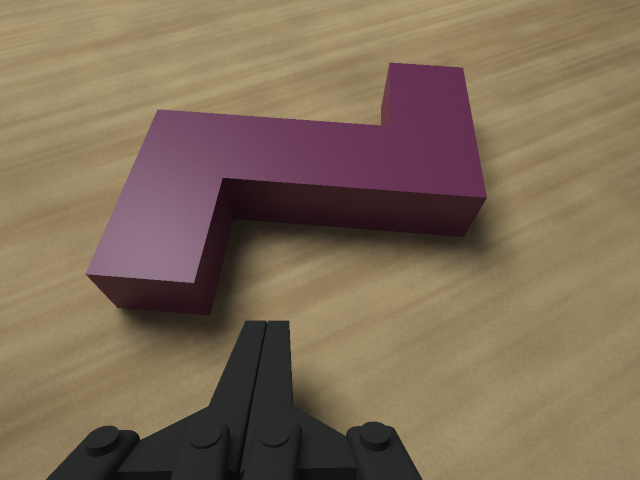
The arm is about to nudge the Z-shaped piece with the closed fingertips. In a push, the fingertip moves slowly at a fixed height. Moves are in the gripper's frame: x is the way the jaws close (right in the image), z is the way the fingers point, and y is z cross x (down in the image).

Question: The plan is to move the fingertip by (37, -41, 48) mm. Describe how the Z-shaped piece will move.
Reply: It slides, and turns counterclockwise by about 15° (seen from above).
